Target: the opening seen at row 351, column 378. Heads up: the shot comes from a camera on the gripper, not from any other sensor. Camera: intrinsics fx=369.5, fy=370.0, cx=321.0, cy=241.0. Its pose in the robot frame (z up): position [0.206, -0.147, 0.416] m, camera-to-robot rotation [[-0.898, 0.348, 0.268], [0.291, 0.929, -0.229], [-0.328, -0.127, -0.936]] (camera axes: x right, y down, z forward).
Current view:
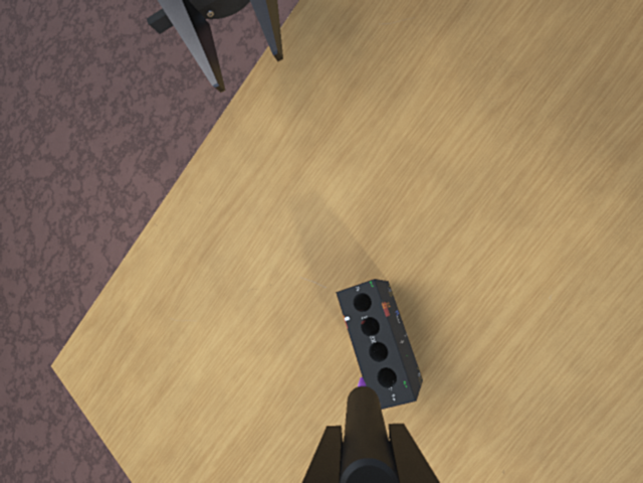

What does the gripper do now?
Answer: Swing the held dropper's tail end 14 deg to the left, pivoting on its tip. Move the held dropper 7.1 mm toward the top of the picture. Then guide it straight in.

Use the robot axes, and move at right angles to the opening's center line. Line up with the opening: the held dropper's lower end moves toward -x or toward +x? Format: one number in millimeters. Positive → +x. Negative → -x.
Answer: -3.1

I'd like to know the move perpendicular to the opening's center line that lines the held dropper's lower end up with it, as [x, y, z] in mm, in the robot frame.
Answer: [-3.1, -6.4, 0.0]

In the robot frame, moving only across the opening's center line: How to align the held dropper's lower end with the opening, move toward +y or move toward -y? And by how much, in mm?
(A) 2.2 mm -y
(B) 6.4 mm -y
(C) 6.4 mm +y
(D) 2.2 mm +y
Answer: B

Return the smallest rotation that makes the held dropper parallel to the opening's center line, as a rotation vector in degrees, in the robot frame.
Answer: [3, 14, 0]

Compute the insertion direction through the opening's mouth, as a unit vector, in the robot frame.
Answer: [0.00, 0.00, -1.00]

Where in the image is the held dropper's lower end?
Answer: (361, 378)

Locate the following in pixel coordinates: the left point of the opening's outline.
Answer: (368, 351)

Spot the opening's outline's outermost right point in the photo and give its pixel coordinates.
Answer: (388, 352)

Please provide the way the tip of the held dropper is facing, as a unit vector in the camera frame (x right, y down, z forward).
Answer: [0.09, 0.16, 0.98]

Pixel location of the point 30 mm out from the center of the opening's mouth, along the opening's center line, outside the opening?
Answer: (368, 360)

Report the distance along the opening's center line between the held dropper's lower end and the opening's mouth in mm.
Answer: Can't tell exactly from nearly end-on: probably 36 to 61 mm. A look from the side would help.

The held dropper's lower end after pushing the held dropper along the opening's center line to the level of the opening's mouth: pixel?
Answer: (377, 363)
